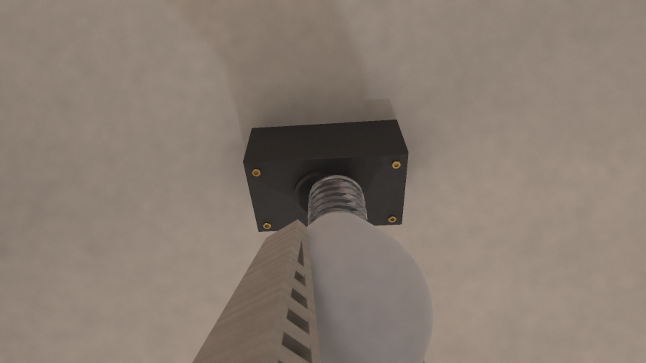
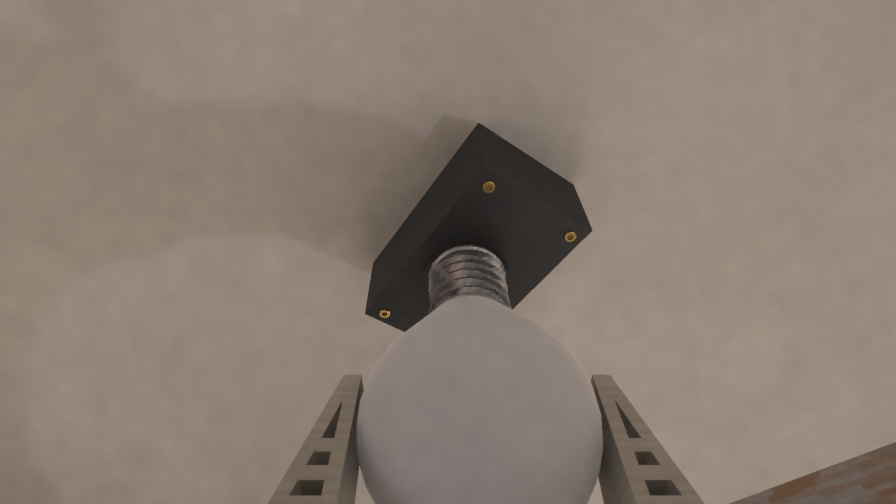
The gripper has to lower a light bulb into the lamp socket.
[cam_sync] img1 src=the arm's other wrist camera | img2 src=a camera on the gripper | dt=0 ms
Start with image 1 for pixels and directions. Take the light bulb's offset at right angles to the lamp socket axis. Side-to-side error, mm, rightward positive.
5.3 mm
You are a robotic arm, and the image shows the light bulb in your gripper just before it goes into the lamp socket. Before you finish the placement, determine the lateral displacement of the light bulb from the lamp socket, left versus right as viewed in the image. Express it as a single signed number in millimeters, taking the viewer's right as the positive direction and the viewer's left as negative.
+5.3 mm
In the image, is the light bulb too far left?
No
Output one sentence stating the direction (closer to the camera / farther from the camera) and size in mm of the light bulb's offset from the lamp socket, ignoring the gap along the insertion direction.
The light bulb is 3.4 mm closer to the camera.
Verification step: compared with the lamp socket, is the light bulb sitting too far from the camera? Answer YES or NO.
NO
